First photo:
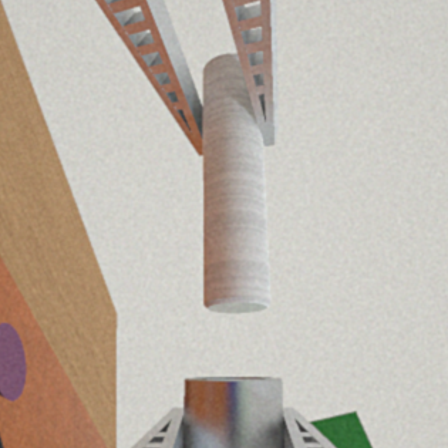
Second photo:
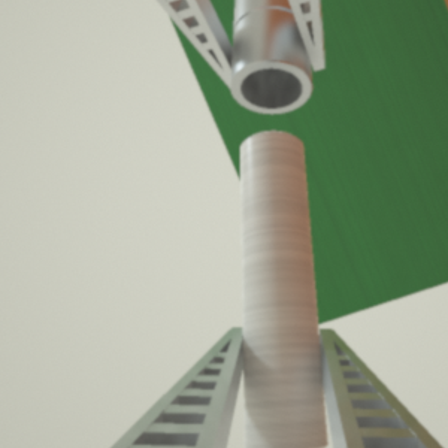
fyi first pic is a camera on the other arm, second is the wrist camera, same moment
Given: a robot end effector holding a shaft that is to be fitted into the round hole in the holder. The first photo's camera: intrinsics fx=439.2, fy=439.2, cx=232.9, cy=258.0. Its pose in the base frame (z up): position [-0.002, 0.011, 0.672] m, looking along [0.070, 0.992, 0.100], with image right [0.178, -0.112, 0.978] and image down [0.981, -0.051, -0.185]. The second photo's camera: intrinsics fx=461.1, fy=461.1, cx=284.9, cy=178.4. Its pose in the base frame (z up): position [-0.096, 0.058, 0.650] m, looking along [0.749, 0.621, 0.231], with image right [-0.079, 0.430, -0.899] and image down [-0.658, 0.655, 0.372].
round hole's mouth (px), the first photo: (233, 377)
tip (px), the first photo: (237, 308)
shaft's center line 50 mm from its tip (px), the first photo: (233, 159)
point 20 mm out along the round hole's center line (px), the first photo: (233, 306)
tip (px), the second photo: (271, 145)
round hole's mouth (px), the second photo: (271, 89)
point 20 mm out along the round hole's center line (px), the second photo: (271, 139)
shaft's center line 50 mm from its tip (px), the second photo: (279, 304)
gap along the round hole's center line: 20.0 mm
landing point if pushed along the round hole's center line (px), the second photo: (271, 96)
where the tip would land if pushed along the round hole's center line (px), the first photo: (237, 377)
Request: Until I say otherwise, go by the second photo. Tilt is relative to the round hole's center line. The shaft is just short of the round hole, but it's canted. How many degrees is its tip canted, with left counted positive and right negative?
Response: +3°
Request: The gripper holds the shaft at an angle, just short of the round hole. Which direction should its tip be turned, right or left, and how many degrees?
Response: Right, 3 degrees
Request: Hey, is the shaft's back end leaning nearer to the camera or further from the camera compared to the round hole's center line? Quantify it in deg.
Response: further, 3°
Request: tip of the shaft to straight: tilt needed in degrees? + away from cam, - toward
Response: +3°
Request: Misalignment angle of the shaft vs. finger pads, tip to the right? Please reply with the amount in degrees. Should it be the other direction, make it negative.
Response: -4
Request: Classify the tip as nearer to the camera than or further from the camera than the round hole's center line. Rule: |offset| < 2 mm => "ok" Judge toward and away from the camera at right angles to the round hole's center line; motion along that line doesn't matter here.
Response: further
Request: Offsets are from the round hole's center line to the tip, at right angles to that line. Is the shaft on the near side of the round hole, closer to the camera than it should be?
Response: No
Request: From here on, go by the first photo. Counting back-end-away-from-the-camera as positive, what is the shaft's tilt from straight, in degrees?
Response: 3 degrees
